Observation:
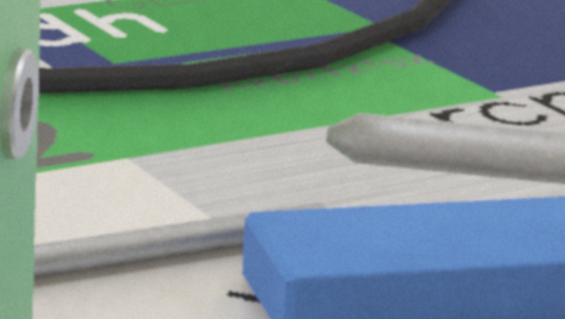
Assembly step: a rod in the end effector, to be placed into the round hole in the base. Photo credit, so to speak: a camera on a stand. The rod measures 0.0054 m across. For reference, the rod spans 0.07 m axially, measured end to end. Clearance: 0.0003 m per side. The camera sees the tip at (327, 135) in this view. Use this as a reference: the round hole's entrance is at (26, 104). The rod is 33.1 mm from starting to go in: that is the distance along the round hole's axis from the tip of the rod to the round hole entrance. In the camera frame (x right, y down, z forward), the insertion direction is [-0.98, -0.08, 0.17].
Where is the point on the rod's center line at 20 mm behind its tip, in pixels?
(516, 154)
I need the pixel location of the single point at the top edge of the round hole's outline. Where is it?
(29, 77)
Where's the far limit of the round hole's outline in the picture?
(32, 105)
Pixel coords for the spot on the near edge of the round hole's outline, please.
(20, 103)
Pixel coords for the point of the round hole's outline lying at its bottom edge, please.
(23, 131)
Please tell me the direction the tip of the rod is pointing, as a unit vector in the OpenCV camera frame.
[-0.98, -0.08, 0.17]
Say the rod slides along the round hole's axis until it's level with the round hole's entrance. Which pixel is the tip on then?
(26, 105)
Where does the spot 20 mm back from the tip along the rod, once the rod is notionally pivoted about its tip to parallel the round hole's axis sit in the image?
(516, 154)
